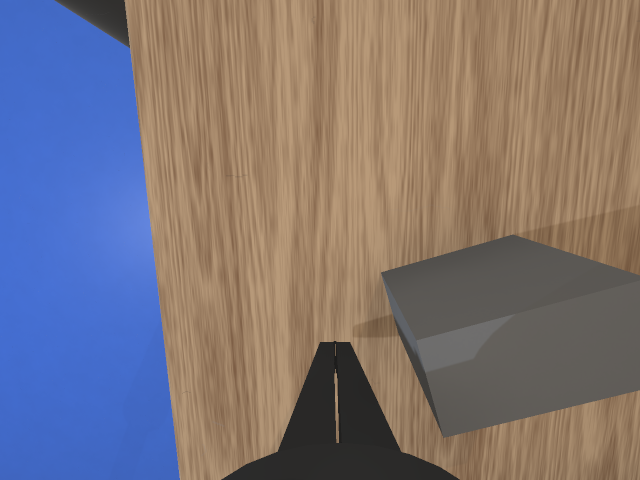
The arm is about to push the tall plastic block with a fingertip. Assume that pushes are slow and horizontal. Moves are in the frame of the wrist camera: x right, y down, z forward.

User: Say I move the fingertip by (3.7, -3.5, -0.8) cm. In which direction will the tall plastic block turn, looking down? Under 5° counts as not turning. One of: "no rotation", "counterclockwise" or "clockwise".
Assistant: clockwise
